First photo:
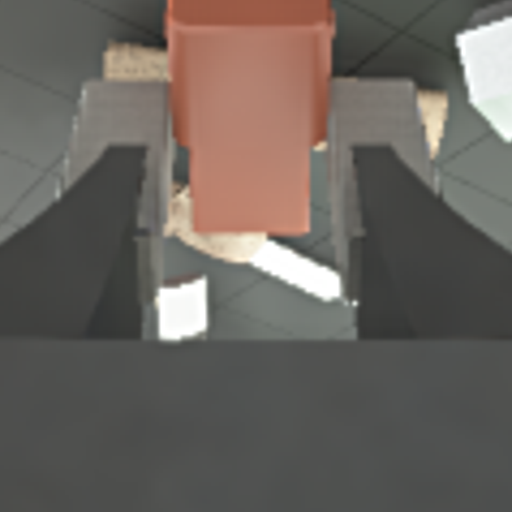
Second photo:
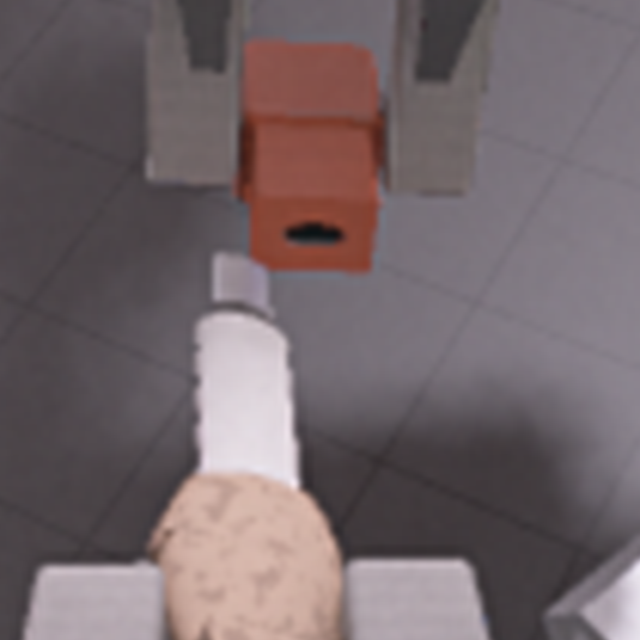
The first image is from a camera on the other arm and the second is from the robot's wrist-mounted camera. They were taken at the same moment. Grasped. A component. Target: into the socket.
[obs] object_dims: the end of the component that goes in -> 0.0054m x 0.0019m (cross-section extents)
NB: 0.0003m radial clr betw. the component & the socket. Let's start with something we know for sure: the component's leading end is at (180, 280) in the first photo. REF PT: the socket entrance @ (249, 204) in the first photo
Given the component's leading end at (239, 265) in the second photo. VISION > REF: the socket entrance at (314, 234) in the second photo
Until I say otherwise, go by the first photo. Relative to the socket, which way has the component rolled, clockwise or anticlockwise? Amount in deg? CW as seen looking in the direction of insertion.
Hard to tell from this view: somewhere between 38° clockwise and 9° clockwise. I'd look again from closer, or from another side.
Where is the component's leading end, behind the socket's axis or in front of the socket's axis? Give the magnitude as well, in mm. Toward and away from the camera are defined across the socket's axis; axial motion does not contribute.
In front, 2.3 mm
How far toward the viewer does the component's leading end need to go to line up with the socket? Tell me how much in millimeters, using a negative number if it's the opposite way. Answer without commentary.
-2.3
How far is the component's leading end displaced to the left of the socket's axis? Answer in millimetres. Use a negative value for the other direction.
7.7
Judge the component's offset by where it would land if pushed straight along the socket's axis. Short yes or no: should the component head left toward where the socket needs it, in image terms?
No
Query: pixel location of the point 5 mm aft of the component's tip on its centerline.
(182, 313)
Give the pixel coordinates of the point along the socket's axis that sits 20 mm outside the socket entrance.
(249, 327)
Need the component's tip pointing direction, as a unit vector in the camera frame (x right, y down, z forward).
[-0.01, -0.84, -0.55]
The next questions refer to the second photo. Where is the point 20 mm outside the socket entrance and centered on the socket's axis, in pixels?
(324, 367)
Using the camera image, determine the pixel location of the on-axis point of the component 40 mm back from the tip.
(253, 564)
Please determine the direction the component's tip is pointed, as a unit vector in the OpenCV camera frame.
[-0.02, -0.66, 0.75]
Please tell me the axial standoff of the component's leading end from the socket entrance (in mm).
9.0 mm
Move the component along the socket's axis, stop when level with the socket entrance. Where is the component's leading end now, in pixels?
(238, 208)
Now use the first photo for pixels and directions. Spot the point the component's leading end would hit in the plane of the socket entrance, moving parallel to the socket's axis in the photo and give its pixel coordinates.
(177, 222)
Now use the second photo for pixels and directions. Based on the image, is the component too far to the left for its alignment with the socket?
Yes
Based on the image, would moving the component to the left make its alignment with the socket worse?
Yes
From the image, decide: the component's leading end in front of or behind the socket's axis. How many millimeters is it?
In front, 3.5 mm
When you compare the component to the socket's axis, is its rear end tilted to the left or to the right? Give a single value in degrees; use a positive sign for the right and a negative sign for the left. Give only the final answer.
1
